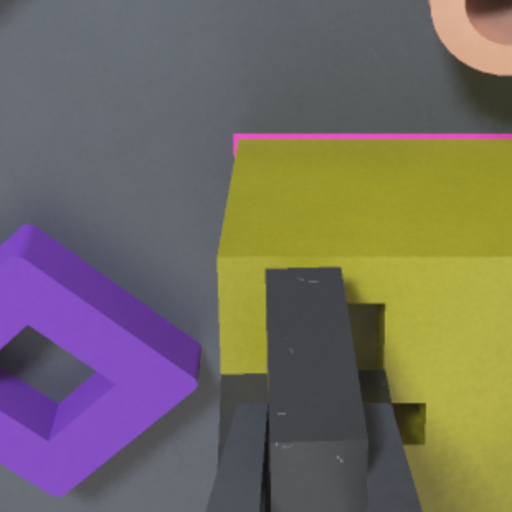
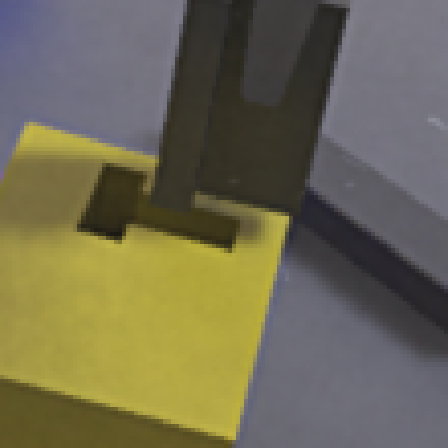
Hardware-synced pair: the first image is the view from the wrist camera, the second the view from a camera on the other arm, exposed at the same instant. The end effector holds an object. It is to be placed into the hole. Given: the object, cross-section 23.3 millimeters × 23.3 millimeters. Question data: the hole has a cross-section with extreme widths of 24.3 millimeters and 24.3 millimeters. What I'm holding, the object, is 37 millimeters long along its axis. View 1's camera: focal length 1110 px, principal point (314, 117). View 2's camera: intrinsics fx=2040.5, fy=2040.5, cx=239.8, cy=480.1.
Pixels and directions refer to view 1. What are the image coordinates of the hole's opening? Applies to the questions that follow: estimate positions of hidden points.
(345, 375)

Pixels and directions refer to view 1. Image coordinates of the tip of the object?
(303, 340)

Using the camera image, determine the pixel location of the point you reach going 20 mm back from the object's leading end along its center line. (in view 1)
(310, 431)

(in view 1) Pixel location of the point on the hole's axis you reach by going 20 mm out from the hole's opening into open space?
(349, 461)

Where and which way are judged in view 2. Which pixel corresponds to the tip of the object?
(232, 184)

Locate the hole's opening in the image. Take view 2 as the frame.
(164, 215)

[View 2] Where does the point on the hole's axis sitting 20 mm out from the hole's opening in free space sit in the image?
(191, 104)

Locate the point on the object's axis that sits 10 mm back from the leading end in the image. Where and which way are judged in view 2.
(243, 131)

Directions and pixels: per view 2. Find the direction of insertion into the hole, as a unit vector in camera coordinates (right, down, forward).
[-0.23, 0.78, 0.58]

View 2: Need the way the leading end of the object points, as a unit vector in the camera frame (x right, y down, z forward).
[-0.19, 0.76, 0.63]

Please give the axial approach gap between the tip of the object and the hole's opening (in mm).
5.3 mm

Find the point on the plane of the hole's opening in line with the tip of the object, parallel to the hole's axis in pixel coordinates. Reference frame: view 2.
(224, 213)

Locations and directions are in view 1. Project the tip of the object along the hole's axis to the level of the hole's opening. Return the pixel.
(303, 321)

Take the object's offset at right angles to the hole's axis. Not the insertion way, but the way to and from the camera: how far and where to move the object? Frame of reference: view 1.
9.2 mm farther from the camera

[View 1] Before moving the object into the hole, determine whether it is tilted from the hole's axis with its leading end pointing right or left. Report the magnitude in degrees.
left, 3°

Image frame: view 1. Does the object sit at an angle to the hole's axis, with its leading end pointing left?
yes

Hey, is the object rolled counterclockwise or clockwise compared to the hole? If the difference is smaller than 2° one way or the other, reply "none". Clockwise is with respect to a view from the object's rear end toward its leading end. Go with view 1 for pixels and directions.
none

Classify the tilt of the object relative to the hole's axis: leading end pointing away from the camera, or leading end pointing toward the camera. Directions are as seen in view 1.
toward

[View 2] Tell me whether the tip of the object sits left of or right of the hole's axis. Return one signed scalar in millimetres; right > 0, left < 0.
9.3

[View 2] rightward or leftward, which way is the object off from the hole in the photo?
rightward
